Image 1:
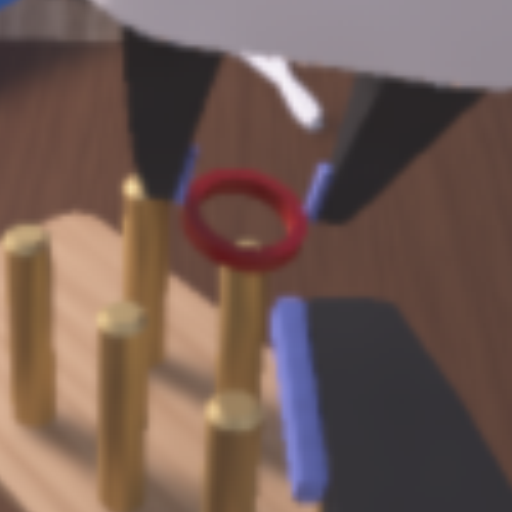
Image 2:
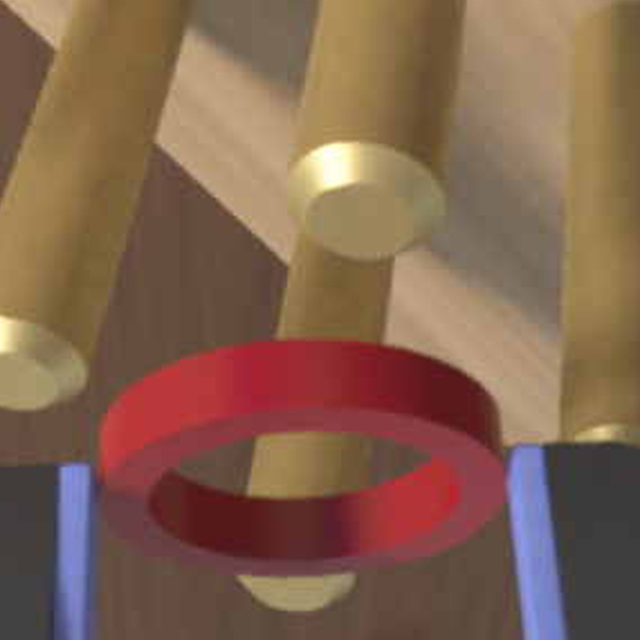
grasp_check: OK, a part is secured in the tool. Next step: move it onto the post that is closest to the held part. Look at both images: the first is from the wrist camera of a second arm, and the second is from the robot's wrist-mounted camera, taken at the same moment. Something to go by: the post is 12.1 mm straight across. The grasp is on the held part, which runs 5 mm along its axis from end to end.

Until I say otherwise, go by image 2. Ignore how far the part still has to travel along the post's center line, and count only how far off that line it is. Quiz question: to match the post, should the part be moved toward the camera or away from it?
Toward it
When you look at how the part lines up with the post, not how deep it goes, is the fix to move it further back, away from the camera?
No
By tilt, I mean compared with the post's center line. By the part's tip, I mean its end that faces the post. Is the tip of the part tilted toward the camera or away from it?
toward
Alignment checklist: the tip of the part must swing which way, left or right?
right
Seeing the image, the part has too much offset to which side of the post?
The left
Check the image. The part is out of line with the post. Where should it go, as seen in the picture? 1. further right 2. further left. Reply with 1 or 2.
1
